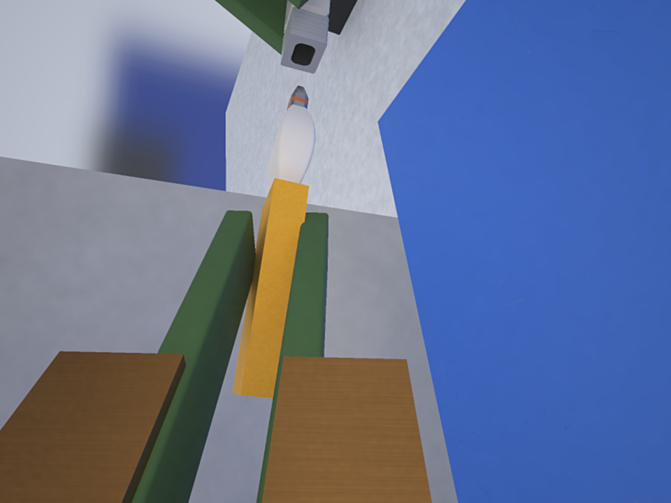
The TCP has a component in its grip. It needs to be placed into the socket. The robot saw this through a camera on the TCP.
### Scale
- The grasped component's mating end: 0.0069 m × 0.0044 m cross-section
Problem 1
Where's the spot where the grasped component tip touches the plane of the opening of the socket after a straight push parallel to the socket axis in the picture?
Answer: (303, 54)
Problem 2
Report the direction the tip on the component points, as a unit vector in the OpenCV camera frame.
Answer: [0.10, -0.95, 0.31]
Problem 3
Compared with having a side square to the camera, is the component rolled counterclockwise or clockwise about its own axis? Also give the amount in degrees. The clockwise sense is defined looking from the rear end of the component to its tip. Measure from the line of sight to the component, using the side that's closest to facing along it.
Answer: clockwise, 8 deg
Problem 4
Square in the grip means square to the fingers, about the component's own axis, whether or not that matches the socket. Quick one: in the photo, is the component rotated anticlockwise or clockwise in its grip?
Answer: It's rotated clockwise in its grip.
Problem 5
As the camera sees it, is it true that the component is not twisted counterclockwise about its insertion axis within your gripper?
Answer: Yes
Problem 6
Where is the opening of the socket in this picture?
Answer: (302, 54)
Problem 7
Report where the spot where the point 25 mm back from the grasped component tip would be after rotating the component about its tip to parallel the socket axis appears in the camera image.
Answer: (291, 179)
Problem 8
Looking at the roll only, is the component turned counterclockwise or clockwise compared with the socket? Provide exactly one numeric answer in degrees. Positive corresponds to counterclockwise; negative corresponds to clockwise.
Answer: 1
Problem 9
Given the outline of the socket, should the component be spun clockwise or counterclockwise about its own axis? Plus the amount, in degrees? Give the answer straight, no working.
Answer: clockwise, 1 deg
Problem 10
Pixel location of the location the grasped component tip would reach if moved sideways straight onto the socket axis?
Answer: (299, 90)
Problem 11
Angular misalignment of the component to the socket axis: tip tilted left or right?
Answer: right
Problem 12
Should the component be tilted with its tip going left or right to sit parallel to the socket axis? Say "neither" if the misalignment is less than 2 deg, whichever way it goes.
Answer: left
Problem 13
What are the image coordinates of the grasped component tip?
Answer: (299, 89)
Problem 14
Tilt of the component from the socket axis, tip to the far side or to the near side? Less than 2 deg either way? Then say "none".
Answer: none
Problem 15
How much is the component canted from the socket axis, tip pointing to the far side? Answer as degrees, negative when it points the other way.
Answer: 1
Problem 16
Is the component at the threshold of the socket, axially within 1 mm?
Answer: no
